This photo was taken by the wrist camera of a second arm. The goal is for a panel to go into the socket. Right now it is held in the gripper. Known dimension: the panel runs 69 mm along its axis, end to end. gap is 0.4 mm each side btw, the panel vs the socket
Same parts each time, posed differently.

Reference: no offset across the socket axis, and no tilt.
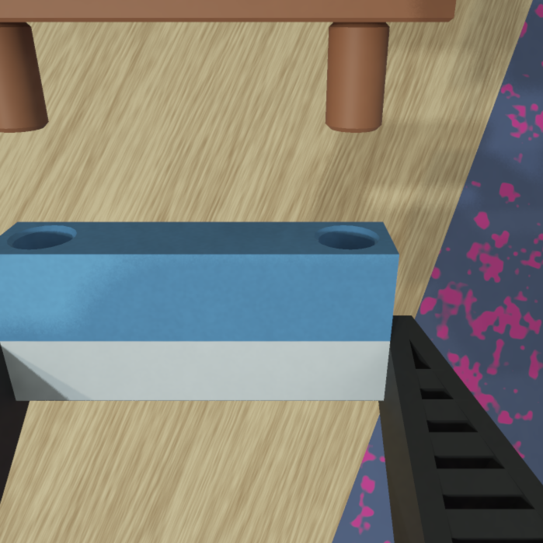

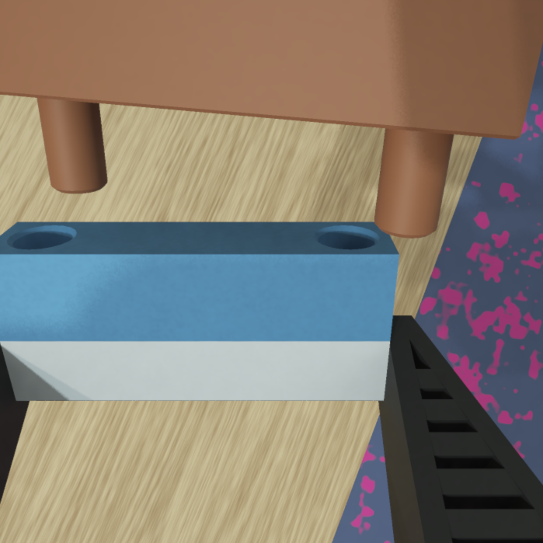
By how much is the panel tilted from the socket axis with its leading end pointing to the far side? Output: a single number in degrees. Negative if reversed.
0.8
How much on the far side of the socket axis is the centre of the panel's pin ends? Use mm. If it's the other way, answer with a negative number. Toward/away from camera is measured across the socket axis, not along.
-7

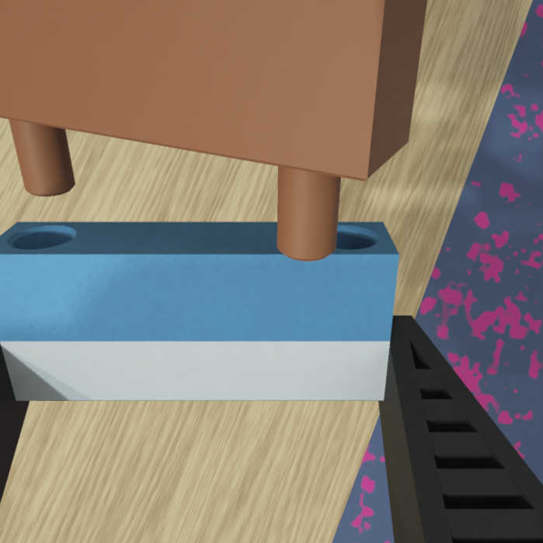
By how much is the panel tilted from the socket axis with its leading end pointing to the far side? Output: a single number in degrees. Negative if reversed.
3.8

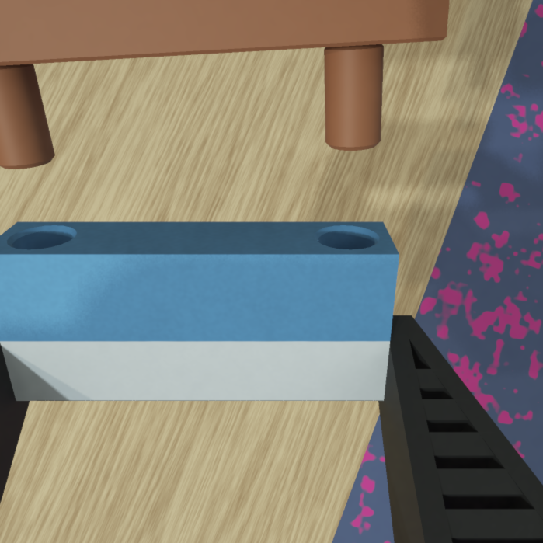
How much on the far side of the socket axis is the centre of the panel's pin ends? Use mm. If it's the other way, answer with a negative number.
0

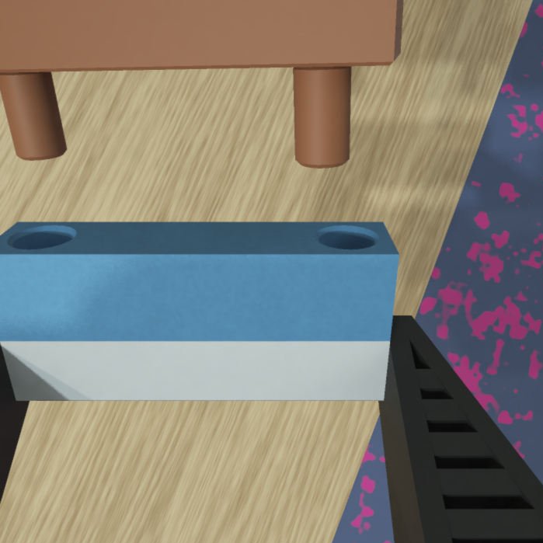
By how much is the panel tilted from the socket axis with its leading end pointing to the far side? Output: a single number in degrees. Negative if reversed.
-0.8
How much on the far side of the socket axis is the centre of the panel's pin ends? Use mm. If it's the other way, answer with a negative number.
6

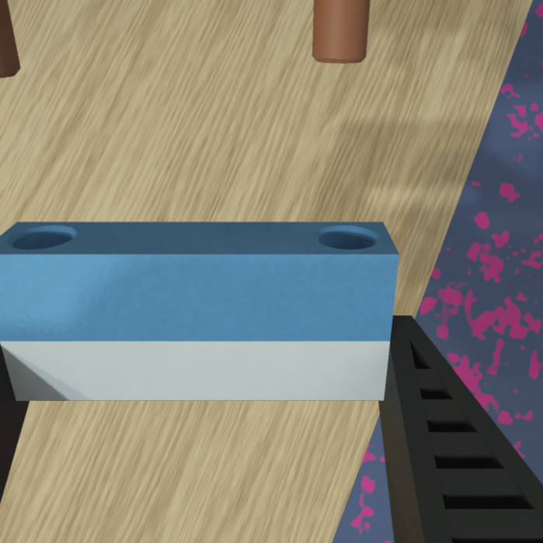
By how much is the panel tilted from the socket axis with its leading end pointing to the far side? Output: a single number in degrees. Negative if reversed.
0.5
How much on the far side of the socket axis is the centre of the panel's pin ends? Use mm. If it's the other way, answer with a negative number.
-3
